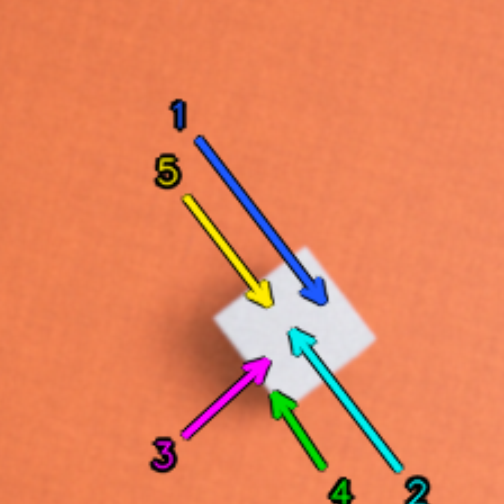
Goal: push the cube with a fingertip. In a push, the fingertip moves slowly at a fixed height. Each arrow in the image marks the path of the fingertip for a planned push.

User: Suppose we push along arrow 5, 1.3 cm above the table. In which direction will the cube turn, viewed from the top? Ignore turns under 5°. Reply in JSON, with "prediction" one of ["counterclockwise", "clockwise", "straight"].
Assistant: {"prediction": "straight"}
